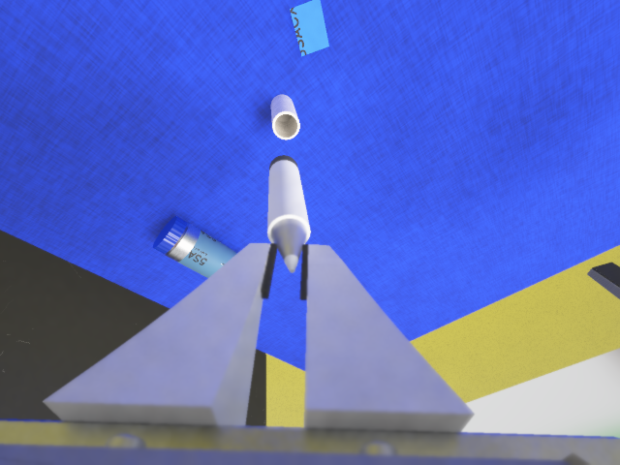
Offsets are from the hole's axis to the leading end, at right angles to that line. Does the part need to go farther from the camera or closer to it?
Closer to the camera, by 5.3 mm.
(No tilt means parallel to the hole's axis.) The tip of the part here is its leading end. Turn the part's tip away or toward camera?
toward
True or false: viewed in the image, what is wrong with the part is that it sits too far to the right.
False
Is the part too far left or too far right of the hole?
left
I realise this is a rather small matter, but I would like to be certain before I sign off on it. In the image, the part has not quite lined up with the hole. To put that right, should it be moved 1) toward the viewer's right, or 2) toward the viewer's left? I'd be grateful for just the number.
1
